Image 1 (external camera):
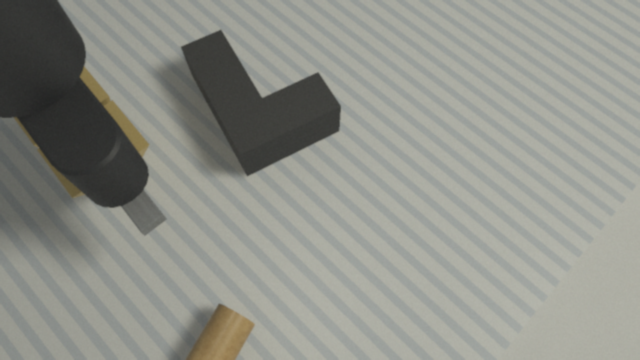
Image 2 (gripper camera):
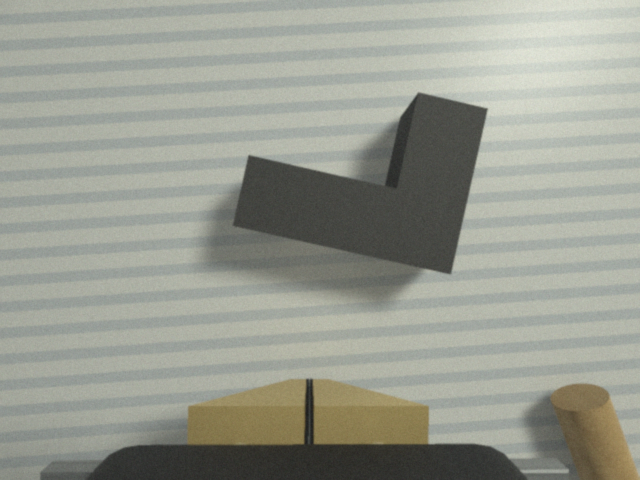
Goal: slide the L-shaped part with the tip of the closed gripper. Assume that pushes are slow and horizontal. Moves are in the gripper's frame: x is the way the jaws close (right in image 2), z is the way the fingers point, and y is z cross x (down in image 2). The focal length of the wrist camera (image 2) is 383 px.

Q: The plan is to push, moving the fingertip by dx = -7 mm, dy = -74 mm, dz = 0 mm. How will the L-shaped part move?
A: It slides, and turns clockwise by about 30° (seen from above).
